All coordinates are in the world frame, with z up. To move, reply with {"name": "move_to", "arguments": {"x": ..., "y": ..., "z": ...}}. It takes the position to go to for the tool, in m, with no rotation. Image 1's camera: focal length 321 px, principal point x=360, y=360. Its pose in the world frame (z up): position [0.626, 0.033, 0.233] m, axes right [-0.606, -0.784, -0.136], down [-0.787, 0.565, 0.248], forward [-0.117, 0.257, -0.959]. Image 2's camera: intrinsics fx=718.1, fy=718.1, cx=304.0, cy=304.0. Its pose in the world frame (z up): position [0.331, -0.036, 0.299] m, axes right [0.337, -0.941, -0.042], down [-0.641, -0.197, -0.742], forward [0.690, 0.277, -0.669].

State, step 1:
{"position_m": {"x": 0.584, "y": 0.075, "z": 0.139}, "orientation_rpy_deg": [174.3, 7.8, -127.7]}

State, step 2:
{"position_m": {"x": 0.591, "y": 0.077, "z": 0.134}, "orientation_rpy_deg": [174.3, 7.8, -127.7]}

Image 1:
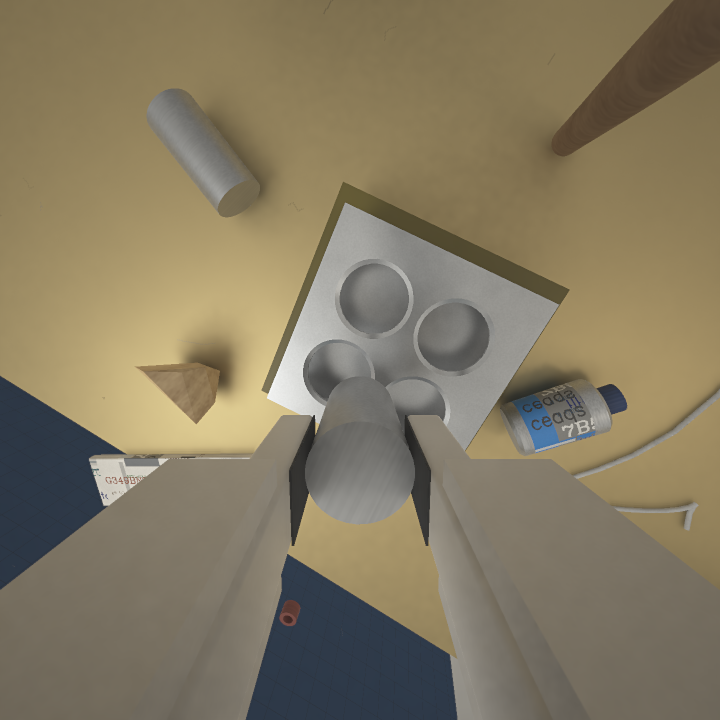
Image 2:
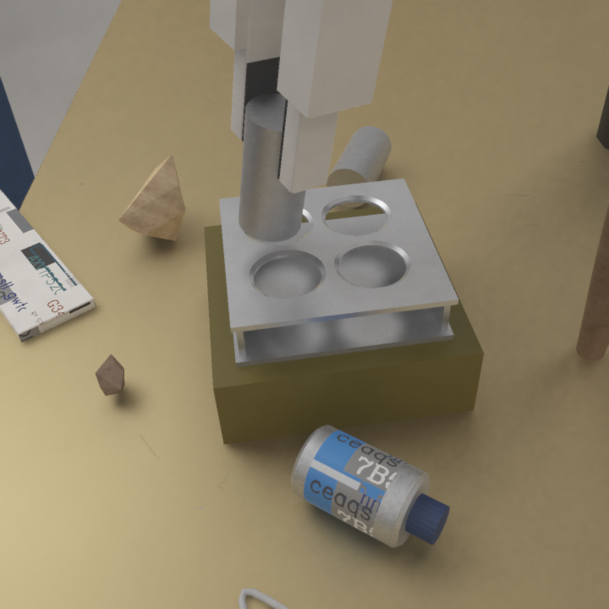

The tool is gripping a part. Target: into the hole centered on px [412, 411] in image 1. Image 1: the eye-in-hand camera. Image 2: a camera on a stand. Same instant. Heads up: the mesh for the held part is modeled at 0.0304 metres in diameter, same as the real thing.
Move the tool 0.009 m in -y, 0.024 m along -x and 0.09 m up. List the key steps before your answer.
Now at {"x": 0.591, "y": 0.077, "z": 0.134}
Move by {"x": -0.024, "y": -0.009, "z": 0.090}
x: 0.591 - 0.024 = 0.567
y: 0.077 - 0.009 = 0.068
z: 0.134 + 0.090 = 0.224
Answer: {"name": "move_to", "arguments": {"x": 0.567, "y": 0.068, "z": 0.224}}
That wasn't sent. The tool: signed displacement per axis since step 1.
{"x": 0.007, "y": 0.002, "z": -0.005}
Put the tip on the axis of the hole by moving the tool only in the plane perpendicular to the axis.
{"name": "move_to", "arguments": {"x": 0.571, "y": 0.061, "z": 0.134}}
